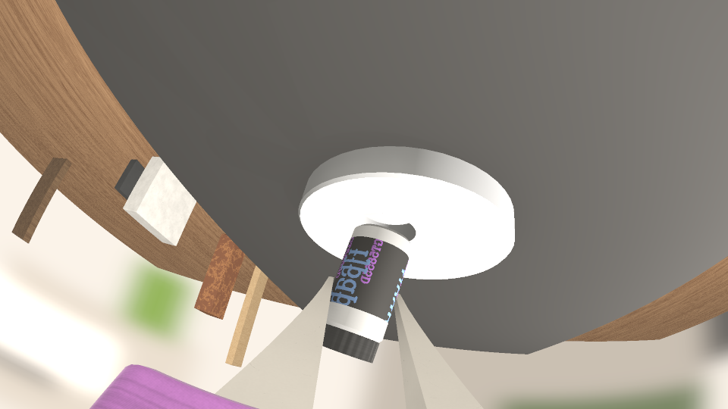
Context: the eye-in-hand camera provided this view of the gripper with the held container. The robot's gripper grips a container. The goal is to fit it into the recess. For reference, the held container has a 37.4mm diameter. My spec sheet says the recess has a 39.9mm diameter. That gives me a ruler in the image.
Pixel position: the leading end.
x=383, y=237

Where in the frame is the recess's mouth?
x=383, y=229

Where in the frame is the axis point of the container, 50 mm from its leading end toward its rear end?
x=356, y=314

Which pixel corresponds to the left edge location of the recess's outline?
x=352, y=223

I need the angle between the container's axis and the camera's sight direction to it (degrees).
69 degrees

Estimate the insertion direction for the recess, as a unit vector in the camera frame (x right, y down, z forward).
[0.20, -0.84, 0.51]

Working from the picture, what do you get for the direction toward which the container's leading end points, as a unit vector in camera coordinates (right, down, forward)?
[0.33, -0.84, 0.43]

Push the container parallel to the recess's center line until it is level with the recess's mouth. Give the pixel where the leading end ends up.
x=385, y=230

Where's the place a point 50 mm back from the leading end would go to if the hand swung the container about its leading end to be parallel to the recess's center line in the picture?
x=368, y=316

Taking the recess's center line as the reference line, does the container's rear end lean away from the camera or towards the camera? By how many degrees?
away, 5 degrees

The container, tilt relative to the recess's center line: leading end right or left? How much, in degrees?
right, 8 degrees

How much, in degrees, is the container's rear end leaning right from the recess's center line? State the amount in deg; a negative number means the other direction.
-8

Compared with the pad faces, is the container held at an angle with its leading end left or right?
right

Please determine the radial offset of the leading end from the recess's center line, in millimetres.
1.5 mm
